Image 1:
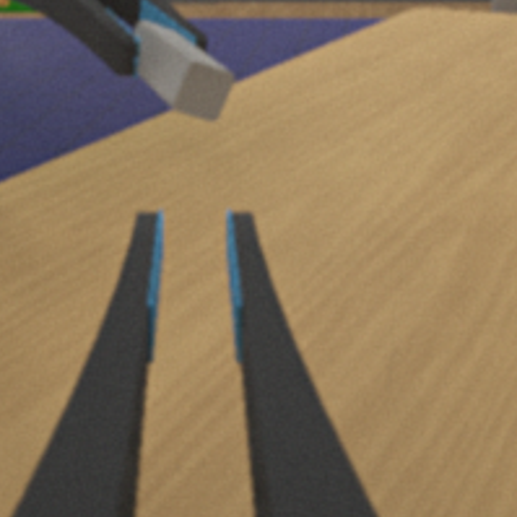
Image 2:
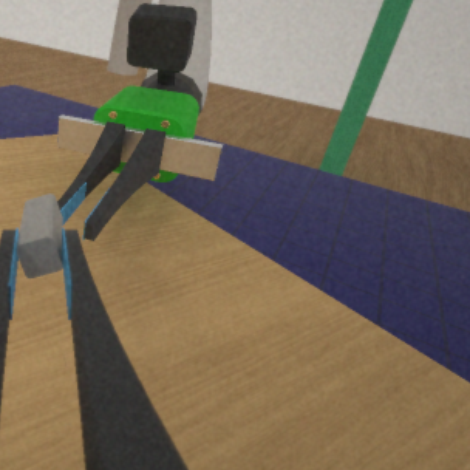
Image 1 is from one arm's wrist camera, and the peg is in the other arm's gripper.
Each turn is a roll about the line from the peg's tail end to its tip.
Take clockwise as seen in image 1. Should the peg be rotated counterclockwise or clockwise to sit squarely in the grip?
counterclockwise

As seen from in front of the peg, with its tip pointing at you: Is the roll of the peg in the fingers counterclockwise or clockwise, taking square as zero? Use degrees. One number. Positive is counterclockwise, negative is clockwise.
-19
